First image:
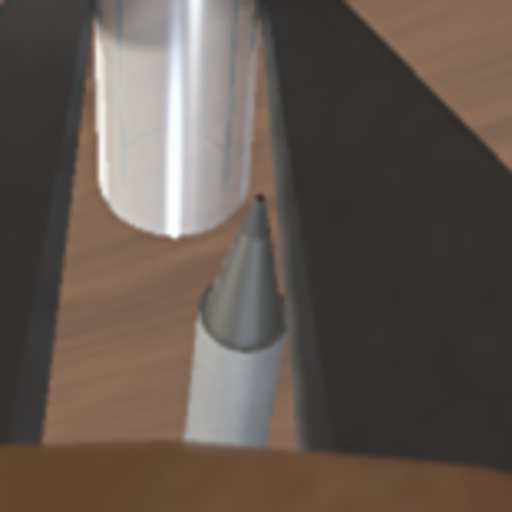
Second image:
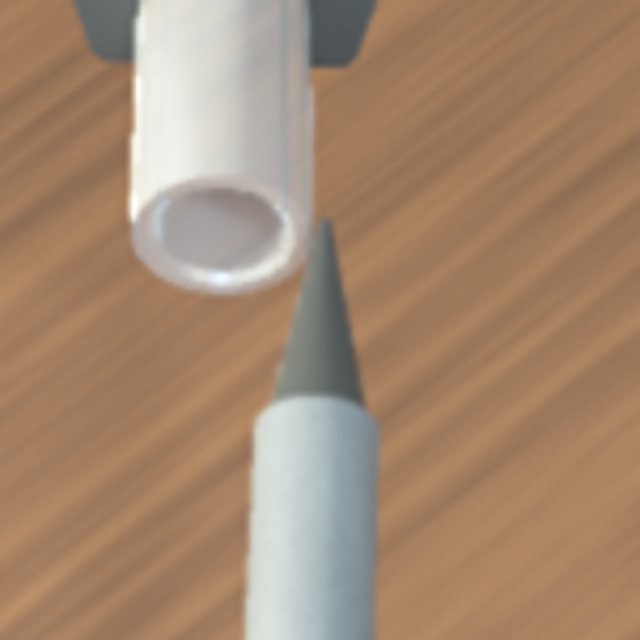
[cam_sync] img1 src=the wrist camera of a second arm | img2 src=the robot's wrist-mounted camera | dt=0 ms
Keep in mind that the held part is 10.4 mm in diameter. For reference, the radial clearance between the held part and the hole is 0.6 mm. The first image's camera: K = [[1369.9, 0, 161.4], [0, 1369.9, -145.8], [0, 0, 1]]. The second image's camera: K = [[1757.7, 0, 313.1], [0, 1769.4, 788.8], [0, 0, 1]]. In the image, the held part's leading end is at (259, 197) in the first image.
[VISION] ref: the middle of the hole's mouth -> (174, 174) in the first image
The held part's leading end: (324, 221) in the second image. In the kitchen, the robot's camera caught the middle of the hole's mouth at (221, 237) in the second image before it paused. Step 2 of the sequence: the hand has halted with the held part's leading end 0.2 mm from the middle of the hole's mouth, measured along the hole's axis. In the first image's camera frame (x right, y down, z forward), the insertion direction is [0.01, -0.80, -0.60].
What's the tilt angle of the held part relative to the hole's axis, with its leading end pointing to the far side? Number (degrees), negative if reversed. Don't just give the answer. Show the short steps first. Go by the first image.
Leading end at (259, 197)
30 mm back along its center line: (237, 356)
If it were straight, that would be at (247, 362)
The difference has a component of 5.1 px to the far side
At about 7.51 px/mm, that's 5.1 / 7.51 = 0.7 mm
Its tail end leans asin(0.7 / 30) = 1° that way, so its leading end points to the near side
Answer: -1
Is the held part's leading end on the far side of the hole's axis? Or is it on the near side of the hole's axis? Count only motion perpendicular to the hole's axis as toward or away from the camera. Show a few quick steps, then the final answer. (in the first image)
The first image: leading end at (259, 197), hole at (174, 174)
The second image: leading end at (324, 221), hole at (221, 237)
Let g be the gap along the axis, d the offset away from the first image's camera, and s the offset to the right in the first image
s ≈ 9.2 mm
In the first image it looks 2.2 mm out along the axis: 0.65 g - 0.76 d + 0.04 s = 2.2
In the second image it looks -1.7 mm out along the axis: 0.79 g + 0.62 d - 0.04 s = -1.7
Solving: g = 0.1 mm, d = -2.3 mm
Answer: near side
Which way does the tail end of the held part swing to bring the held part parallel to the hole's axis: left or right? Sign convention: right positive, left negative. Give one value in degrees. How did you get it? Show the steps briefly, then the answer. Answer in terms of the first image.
Leading end at (259, 197)
30 mm back along its center line: (237, 356)
If it were straight, that would be at (247, 362)
The difference has a component of 10.1 px left
At about 8.45 px/mm, that's 10.1 / 8.45 = 1.2 mm
Its tail end leans asin(1.2 / 30) = 2° that way, so its leading end points right
Answer: 2
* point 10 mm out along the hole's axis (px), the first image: (173, 233)
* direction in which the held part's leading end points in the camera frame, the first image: [0.04, -0.79, -0.62]
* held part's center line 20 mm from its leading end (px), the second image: (317, 421)
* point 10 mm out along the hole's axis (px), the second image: (220, 333)
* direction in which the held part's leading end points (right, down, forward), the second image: [0.03, -0.94, 0.34]
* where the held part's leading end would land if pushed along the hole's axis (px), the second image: (324, 219)
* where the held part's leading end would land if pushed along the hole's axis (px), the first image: (260, 196)
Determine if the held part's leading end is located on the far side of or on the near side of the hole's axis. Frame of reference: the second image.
near side
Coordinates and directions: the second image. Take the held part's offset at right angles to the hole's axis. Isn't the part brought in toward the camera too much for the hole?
Yes
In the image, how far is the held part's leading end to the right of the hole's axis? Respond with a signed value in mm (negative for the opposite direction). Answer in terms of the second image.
9.1
